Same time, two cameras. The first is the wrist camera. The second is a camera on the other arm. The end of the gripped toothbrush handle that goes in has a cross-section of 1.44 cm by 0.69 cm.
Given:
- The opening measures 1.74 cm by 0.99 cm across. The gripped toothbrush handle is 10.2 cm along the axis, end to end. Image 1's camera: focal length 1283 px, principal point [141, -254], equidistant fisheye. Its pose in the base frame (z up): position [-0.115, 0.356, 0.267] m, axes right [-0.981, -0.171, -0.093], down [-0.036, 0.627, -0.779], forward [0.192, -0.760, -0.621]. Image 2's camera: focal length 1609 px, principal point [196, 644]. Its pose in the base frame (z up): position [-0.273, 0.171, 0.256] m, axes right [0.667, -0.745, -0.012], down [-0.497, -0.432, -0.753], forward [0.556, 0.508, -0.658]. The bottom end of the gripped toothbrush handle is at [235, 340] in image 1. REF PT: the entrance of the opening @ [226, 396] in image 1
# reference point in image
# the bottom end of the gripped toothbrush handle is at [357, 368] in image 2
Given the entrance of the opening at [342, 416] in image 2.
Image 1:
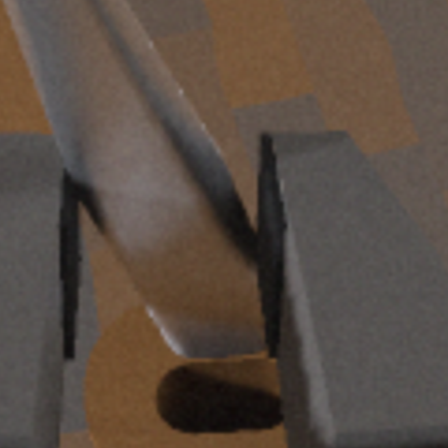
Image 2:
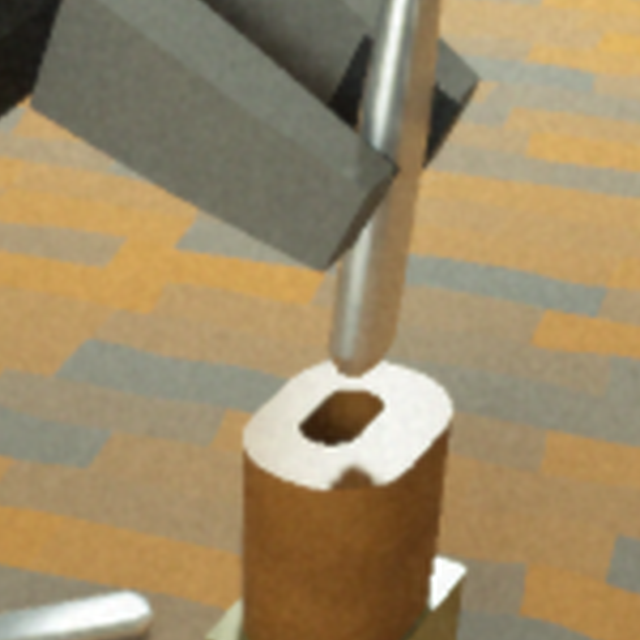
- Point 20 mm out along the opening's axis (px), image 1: [219, 328]
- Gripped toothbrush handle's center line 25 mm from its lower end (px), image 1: [183, 241]
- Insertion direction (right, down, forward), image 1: [0.09, 0.78, 0.62]
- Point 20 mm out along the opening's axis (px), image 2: [348, 301]
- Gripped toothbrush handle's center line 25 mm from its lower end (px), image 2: [382, 203]
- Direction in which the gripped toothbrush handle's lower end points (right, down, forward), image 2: [-0.08, 0.84, 0.54]
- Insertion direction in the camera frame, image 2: [0.01, 0.75, 0.66]
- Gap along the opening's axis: 10.3 mm
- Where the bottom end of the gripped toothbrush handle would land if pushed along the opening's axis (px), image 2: [354, 426]
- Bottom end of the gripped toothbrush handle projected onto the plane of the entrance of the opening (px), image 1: [238, 374]
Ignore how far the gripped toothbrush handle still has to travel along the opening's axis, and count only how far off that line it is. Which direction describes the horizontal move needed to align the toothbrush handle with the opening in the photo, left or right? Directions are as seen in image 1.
Left
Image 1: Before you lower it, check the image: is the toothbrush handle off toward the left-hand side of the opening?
No
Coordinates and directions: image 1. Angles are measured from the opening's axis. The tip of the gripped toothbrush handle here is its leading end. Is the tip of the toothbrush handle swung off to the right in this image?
Yes.
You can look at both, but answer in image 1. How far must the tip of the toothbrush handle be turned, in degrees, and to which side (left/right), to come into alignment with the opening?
10 degrees, left
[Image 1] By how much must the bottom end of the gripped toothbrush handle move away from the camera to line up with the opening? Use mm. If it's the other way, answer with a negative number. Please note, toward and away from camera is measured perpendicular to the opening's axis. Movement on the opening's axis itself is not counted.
-2.8
